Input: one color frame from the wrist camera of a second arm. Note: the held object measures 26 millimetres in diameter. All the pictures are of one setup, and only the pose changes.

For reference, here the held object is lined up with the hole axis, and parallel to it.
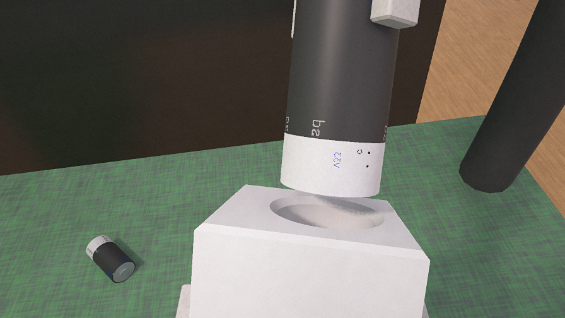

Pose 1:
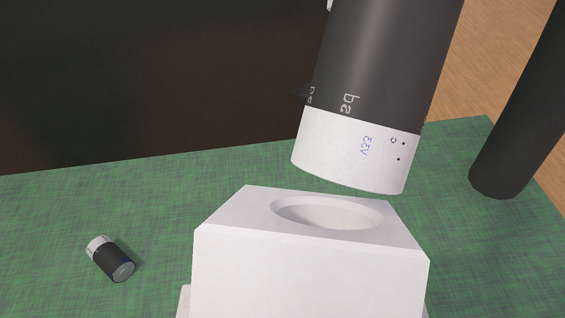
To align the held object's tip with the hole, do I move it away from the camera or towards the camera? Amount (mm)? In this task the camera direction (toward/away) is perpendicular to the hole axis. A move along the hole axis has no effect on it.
12.1 mm away
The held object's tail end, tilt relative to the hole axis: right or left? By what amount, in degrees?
10° right
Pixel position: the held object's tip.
(344, 175)
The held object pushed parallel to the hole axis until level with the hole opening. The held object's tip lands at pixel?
(339, 226)

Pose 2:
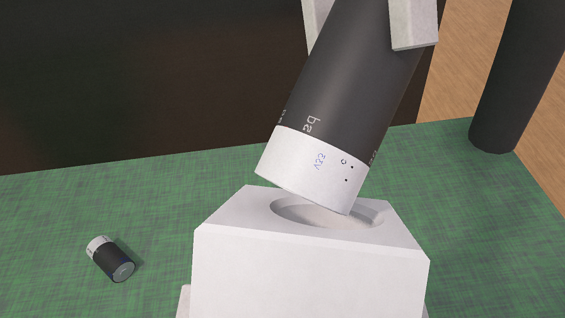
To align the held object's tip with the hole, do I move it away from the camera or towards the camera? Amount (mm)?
5.2 mm away
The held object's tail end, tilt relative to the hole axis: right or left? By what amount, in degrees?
19° right
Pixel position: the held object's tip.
(300, 194)
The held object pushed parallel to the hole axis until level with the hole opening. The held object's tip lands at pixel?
(298, 212)

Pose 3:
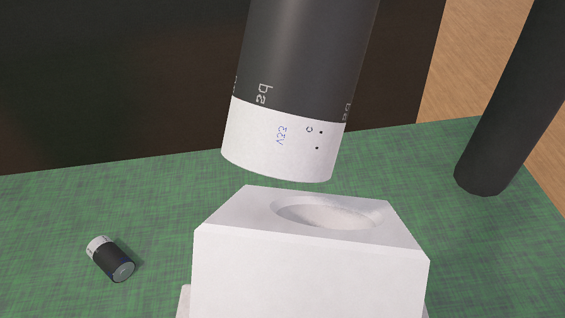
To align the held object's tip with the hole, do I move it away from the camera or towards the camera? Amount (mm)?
12.5 mm away
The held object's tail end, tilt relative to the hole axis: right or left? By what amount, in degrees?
9° right
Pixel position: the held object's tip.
(276, 163)
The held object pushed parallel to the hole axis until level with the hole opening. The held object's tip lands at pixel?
(271, 218)

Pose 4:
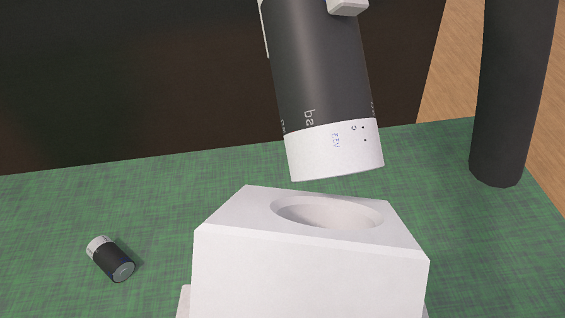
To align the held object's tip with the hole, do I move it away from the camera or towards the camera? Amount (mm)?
5.7 mm towards
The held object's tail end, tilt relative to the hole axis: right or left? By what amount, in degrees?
16° left
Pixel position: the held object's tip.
(337, 174)
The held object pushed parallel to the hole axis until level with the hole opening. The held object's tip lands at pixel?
(333, 206)

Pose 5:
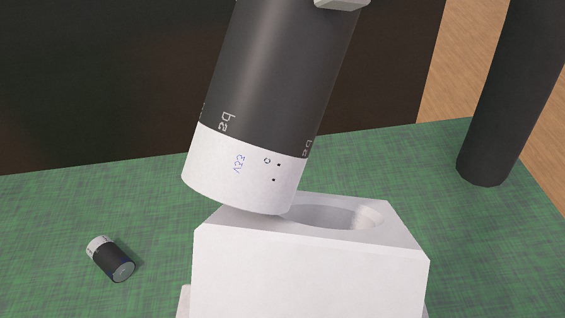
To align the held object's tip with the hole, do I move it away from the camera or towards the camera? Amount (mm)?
12.5 mm away
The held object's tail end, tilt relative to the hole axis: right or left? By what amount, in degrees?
14° right
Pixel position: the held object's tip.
(236, 192)
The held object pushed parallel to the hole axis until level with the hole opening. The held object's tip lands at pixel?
(234, 216)

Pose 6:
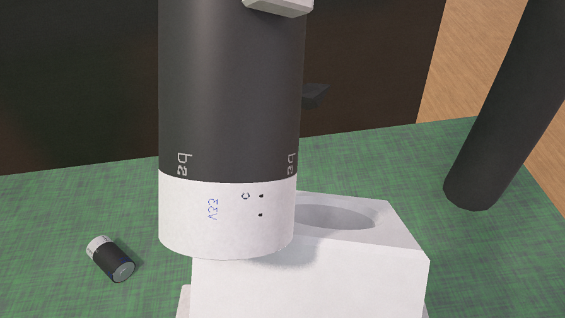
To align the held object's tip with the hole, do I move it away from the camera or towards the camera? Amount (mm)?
26.0 mm away
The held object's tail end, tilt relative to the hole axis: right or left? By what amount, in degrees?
2° left
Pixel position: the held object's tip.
(227, 232)
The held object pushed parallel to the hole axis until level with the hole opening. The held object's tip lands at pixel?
(227, 236)
